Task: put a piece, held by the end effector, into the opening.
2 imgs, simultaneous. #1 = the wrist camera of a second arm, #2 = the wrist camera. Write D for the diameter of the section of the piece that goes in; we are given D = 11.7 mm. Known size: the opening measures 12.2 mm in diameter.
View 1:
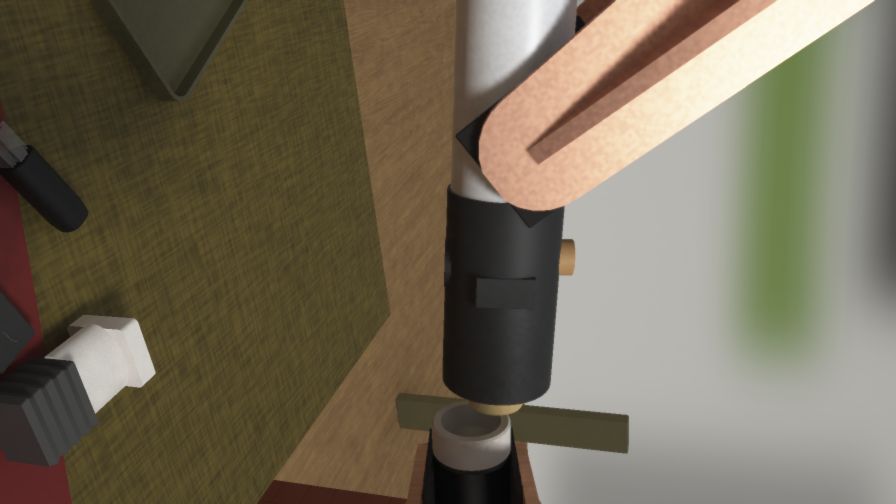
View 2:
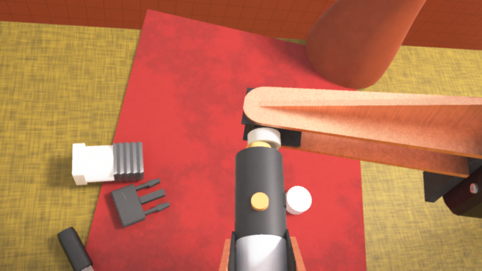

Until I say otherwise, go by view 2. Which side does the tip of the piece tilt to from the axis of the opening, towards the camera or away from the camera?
Away
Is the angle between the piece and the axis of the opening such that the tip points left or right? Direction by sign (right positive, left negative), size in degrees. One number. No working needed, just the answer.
1
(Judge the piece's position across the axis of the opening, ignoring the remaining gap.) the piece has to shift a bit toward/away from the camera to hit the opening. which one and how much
away, 5.1 mm
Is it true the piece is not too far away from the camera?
Yes
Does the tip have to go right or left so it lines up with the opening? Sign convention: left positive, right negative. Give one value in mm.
-2.8
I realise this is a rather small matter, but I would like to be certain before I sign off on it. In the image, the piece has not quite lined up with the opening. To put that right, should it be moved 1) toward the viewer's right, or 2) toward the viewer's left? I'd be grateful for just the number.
1
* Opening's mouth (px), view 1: (471, 420)
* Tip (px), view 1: (494, 401)
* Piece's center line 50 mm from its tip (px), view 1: (507, 160)
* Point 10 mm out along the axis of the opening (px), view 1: (470, 376)
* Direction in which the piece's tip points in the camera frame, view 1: [-0.03, 0.95, 0.32]
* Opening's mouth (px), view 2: (264, 147)
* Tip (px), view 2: (258, 147)
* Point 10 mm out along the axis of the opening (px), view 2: (265, 166)
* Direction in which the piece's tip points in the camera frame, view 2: [0.00, -0.86, 0.51]
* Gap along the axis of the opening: 2.5 mm
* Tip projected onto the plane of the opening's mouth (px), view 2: (258, 142)
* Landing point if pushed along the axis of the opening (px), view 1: (495, 411)
